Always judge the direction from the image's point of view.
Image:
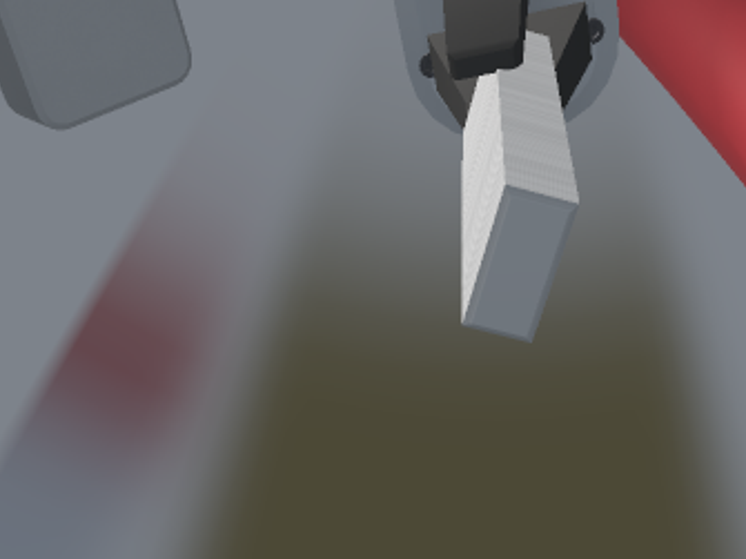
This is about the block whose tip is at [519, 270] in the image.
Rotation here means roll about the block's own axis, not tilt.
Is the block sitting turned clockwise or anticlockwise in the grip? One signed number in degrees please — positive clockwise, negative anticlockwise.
26
